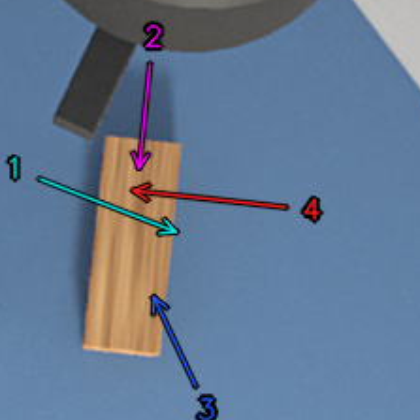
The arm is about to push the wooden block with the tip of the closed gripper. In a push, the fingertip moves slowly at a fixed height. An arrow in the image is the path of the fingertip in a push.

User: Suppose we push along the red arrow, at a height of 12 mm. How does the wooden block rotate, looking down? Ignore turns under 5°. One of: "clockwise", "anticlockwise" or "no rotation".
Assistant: anticlockwise
